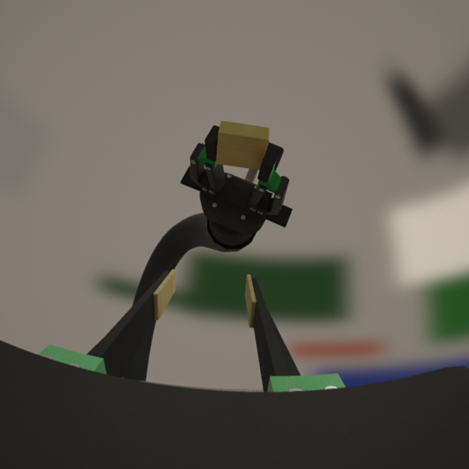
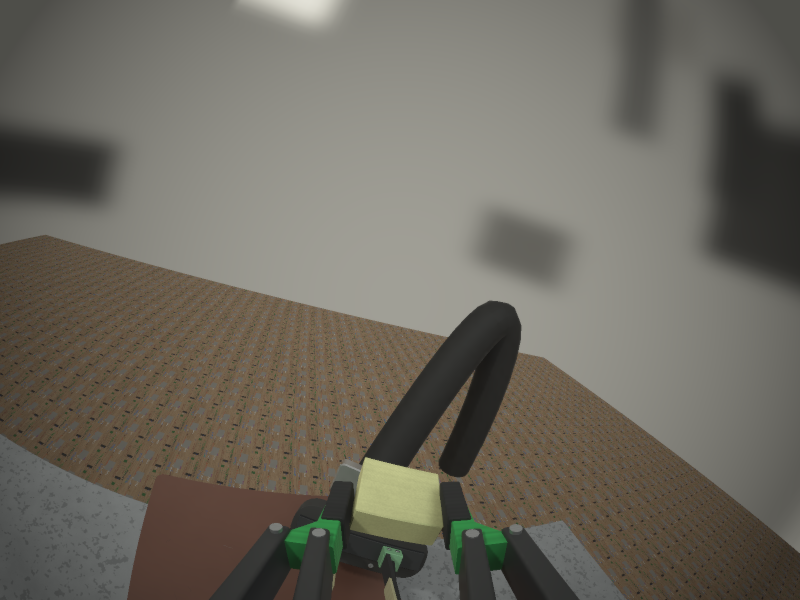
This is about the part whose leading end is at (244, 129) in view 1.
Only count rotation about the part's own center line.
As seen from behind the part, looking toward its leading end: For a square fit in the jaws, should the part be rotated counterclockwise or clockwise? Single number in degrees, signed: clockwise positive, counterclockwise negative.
-17
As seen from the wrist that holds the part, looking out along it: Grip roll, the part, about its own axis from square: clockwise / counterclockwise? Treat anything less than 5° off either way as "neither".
Clockwise
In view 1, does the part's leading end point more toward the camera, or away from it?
Toward
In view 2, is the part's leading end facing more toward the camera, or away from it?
Away
